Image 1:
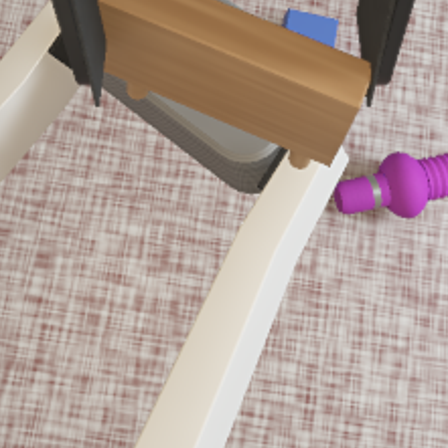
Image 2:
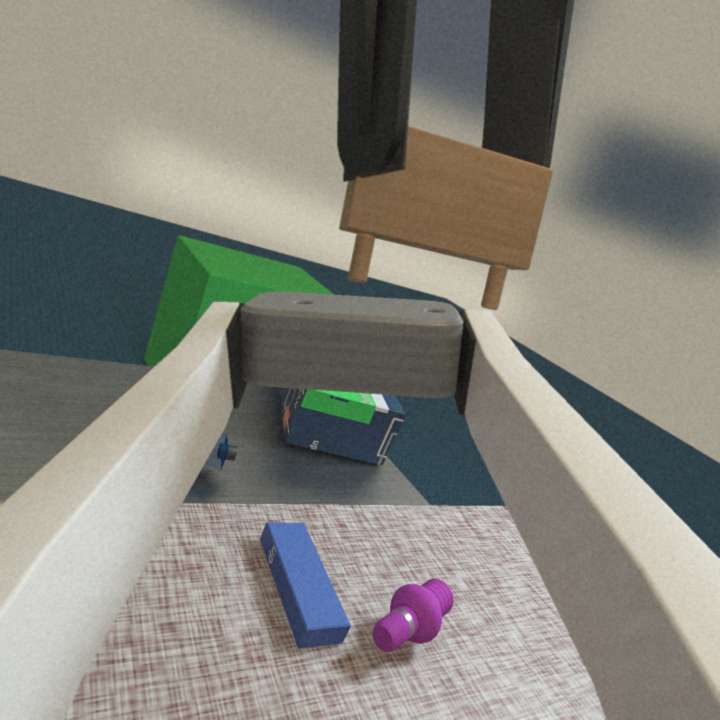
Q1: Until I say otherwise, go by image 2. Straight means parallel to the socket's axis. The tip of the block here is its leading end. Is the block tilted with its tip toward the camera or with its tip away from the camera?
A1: It's tilted 9° with its tip toward the camera.
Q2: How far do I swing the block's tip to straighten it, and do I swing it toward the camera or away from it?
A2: 9°, away from the camera
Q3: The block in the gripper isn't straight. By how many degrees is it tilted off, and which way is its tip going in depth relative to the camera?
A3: 9°, tip toward the camera
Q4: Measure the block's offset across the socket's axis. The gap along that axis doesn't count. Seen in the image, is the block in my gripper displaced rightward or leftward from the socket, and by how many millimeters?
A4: Rightward, 14.1 mm
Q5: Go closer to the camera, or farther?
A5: Farther.
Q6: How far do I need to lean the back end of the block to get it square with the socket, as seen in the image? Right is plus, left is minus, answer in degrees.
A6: -8°
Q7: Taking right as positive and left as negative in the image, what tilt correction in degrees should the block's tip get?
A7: 8°
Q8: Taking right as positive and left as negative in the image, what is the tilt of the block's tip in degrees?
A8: -8°
